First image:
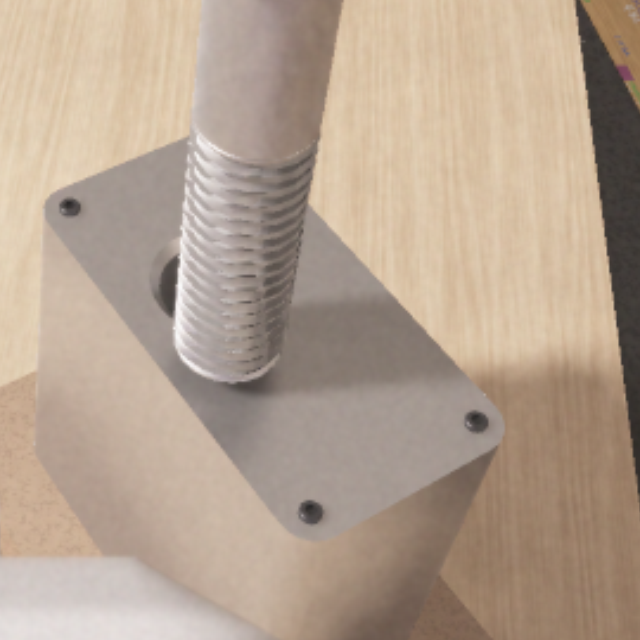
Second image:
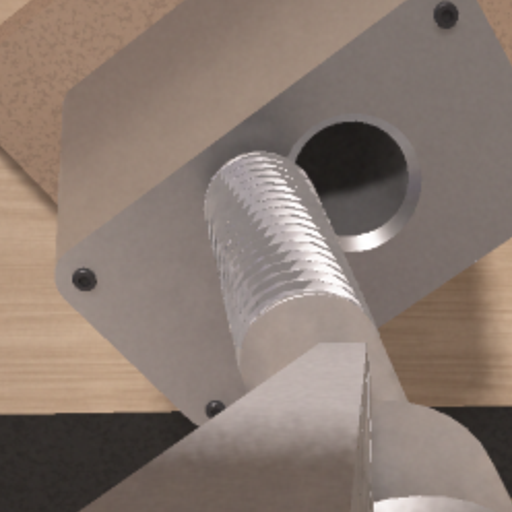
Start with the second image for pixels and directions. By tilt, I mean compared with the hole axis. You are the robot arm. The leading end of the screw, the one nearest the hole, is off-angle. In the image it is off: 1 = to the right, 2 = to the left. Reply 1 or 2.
2
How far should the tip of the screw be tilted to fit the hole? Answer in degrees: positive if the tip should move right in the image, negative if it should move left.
+2°
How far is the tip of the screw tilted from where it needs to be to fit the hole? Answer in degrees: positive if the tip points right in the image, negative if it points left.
-2°
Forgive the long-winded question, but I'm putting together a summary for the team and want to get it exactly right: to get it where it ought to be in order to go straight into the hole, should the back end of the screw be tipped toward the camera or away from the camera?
Away
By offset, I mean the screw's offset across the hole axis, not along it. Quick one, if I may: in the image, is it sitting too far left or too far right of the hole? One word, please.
left
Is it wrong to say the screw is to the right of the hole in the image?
Yes
